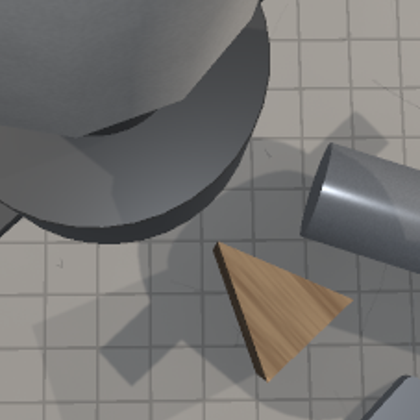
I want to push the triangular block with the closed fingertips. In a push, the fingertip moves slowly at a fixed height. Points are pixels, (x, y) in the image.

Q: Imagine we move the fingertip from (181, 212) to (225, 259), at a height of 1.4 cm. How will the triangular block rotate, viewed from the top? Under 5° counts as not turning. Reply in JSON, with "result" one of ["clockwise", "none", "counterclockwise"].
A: {"result": "none"}
